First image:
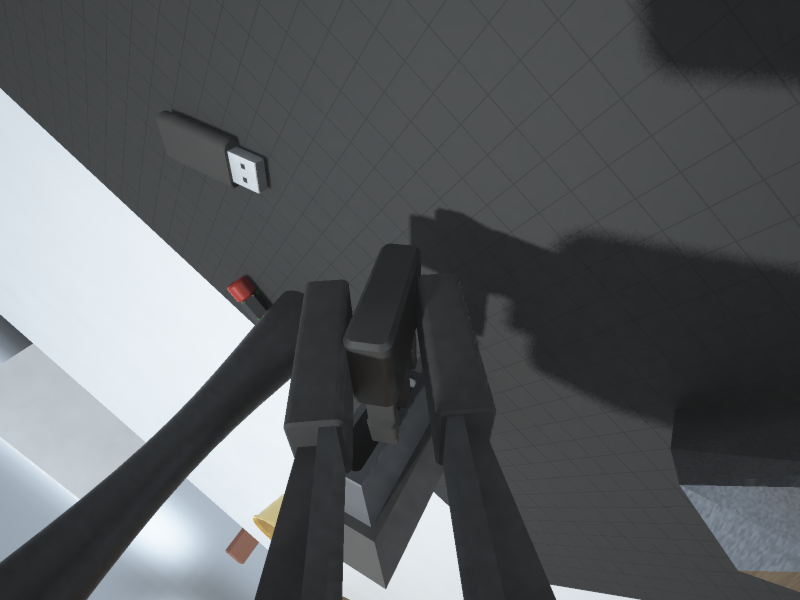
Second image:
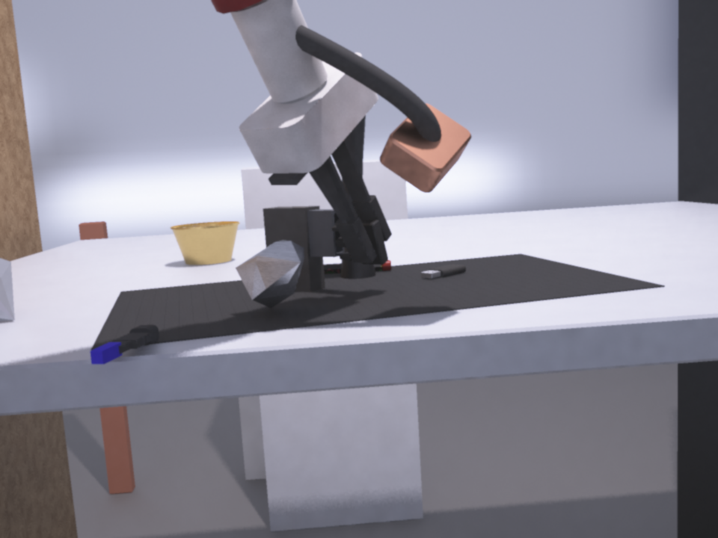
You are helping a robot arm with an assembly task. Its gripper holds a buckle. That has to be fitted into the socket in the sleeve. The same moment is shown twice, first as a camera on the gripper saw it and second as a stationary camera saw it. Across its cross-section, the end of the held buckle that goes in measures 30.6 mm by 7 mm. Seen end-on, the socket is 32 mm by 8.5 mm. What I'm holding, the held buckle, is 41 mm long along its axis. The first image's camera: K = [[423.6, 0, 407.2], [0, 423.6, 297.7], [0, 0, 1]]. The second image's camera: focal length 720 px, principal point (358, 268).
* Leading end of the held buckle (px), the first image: (396, 398)
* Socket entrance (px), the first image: (377, 416)
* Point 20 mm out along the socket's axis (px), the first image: (371, 370)
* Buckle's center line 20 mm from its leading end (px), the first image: (391, 351)
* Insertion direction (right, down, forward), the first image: [0.03, 0.74, 0.67]
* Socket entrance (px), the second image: (338, 233)
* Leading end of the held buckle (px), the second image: (338, 242)
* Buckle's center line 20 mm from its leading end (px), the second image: (358, 242)
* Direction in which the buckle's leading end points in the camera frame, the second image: [-0.81, -0.03, 0.59]
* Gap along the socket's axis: 0.7 mm
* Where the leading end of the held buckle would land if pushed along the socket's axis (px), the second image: (337, 242)
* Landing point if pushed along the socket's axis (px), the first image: (396, 399)

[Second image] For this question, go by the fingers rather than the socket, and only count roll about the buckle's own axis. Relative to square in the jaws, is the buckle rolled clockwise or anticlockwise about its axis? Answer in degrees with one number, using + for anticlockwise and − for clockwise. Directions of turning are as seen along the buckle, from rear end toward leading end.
-16

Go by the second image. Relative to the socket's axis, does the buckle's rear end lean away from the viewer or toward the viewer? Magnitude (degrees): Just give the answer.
0°

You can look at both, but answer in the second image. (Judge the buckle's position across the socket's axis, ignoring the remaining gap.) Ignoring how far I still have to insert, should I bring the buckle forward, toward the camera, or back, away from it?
I should bring it back.

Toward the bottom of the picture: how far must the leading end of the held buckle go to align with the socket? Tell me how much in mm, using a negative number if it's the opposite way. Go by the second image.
-7.2

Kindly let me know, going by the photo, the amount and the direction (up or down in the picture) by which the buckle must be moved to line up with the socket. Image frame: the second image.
Up, 7.2 mm

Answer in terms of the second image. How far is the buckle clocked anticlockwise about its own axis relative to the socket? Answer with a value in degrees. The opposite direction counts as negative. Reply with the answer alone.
17

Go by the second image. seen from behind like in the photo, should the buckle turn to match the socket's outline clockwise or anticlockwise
clockwise

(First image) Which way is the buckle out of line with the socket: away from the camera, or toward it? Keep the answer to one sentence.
It is out of line away from the camera.

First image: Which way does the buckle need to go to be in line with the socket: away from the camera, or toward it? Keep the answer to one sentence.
It needs to go toward the camera.
